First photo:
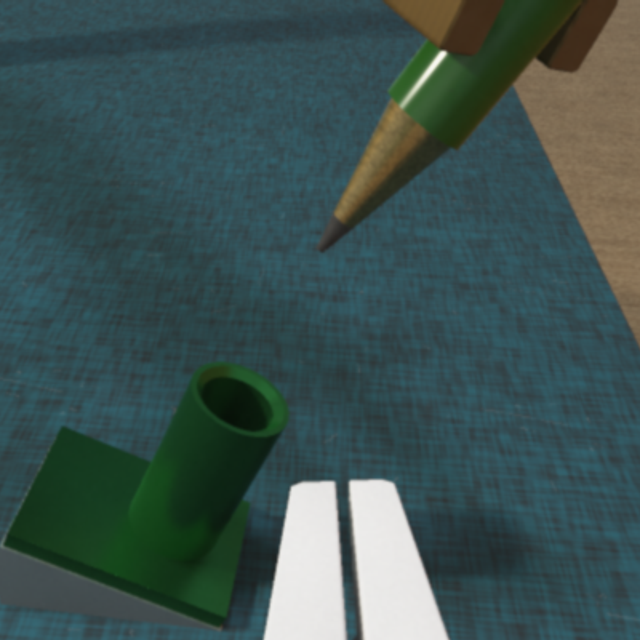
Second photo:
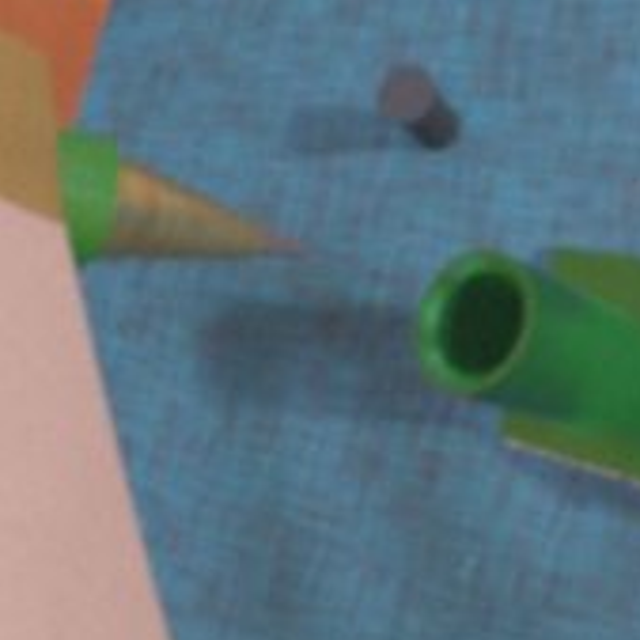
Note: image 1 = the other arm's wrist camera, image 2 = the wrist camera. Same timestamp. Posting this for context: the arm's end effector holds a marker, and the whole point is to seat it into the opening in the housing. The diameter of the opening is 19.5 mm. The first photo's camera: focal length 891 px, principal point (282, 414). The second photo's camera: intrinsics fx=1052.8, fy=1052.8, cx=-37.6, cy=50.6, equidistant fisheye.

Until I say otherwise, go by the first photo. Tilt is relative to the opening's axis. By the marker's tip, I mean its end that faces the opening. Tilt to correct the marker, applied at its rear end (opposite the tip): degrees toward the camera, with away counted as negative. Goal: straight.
9°
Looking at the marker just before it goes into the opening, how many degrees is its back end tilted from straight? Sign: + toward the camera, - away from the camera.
-9°
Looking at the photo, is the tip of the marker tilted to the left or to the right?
To the left.
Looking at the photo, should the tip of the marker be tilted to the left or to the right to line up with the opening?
To the right.
